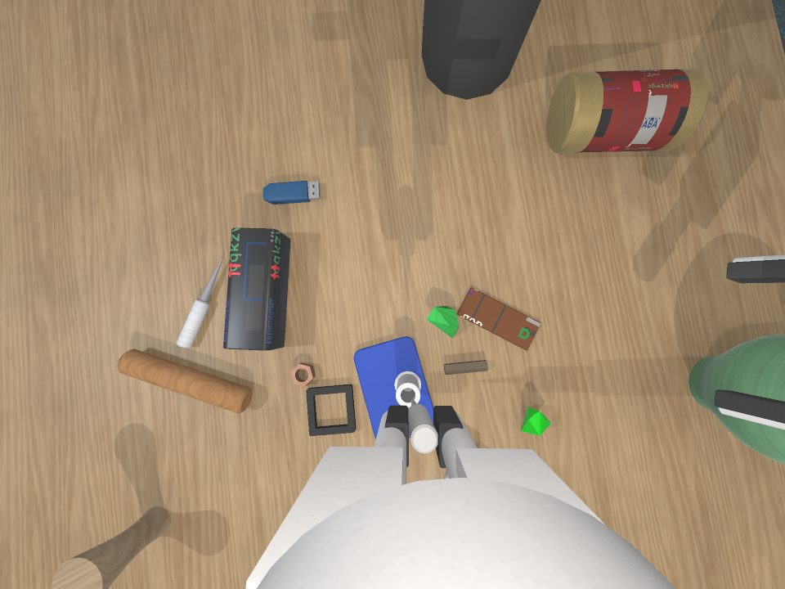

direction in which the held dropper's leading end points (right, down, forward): [-0.01, 0.09, 1.00]
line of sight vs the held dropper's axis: 12 degrees
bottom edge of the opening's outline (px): (408, 402)
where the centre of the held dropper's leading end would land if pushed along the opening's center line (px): (412, 394)
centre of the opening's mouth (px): (408, 395)
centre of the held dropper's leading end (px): (412, 399)
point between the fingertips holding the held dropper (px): (420, 423)

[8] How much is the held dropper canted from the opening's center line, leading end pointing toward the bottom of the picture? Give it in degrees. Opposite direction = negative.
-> 1

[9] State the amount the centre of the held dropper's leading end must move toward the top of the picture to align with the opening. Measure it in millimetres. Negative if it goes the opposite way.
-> -1
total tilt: 3 degrees
